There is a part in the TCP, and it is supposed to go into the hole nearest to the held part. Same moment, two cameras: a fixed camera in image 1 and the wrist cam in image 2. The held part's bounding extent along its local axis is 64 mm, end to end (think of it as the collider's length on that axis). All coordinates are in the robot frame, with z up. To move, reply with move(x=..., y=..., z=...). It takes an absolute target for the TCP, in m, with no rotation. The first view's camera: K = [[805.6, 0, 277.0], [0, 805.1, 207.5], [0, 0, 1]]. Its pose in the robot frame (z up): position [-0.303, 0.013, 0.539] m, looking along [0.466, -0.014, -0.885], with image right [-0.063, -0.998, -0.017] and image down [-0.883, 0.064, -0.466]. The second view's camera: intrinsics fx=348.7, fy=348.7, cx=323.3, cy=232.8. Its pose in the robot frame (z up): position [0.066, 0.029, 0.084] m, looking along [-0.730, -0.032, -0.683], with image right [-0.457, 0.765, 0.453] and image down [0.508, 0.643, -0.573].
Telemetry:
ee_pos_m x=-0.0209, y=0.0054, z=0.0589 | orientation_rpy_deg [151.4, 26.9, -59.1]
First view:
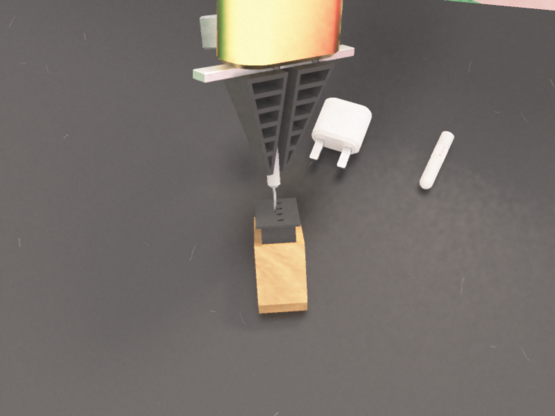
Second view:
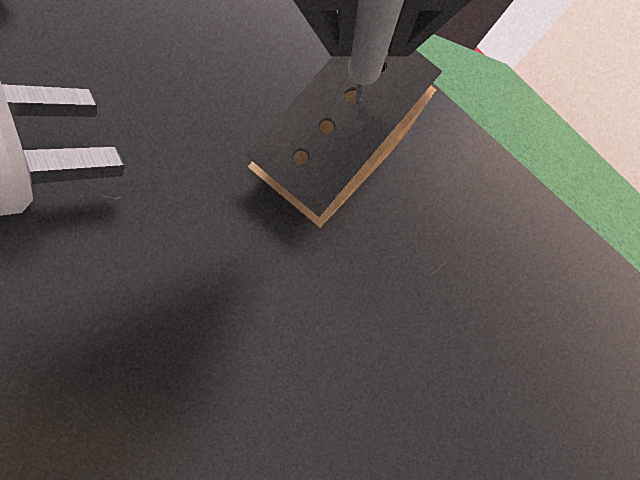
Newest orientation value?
[151.4, 26.9, -59.1]
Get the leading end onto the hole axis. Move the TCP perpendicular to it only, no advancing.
move(x=-0.0218, y=0.0027, z=0.0598)
